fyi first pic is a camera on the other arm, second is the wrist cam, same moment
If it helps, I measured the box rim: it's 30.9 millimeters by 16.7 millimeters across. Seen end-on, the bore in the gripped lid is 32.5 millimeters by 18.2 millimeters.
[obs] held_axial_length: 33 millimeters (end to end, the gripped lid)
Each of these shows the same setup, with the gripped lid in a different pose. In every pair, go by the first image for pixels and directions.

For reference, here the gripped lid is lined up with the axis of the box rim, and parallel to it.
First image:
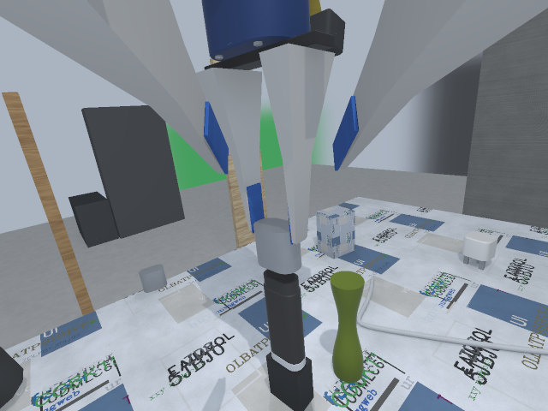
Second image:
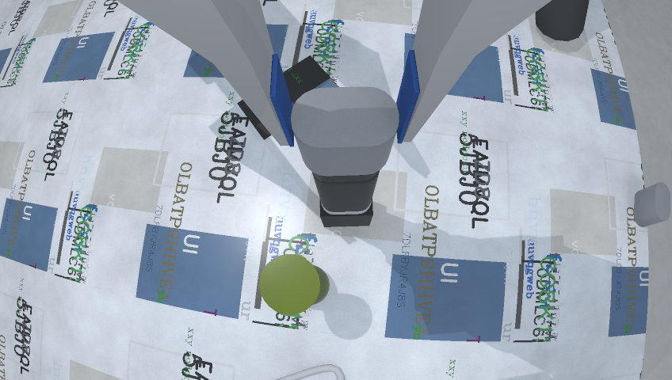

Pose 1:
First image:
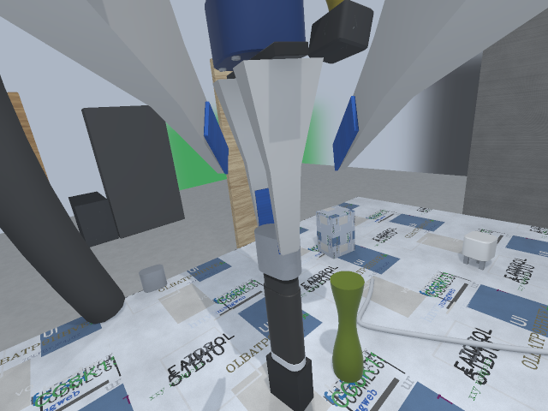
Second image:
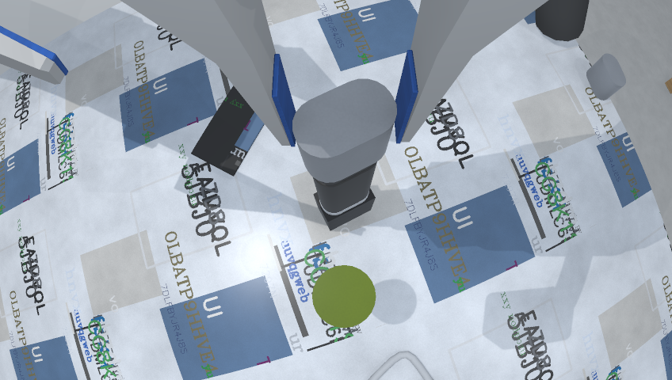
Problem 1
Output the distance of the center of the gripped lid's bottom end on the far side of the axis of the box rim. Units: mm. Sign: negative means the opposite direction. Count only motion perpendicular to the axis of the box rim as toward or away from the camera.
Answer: 0.2
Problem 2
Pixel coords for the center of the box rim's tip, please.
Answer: [280, 275]

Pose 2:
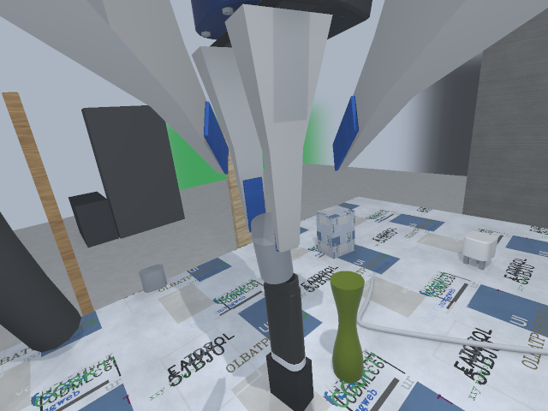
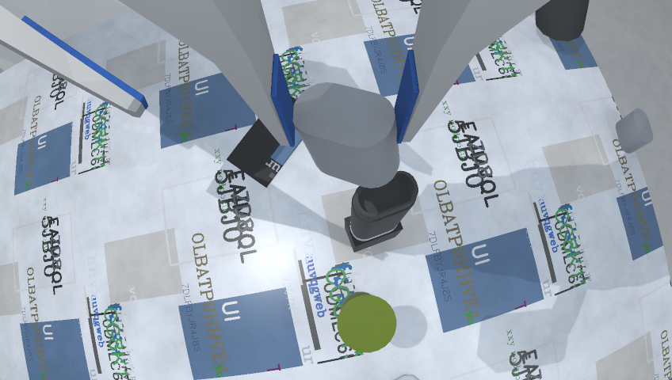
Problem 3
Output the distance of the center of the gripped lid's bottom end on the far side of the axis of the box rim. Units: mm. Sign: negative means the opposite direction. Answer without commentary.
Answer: -17.7
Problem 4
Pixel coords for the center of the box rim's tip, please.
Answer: [280, 275]
